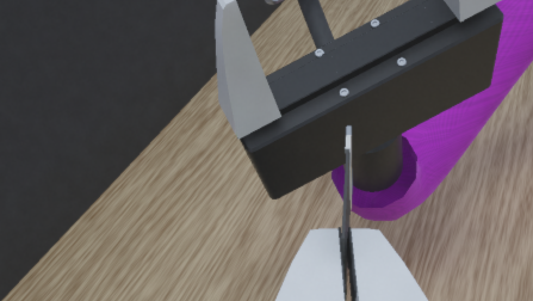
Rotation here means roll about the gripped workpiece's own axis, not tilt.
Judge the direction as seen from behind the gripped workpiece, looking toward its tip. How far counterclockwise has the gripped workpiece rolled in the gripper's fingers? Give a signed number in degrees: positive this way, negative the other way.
5
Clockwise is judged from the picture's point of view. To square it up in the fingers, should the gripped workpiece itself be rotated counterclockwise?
No
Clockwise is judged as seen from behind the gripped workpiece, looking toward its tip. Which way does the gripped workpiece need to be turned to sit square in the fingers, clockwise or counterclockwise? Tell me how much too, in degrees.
Clockwise, 5°
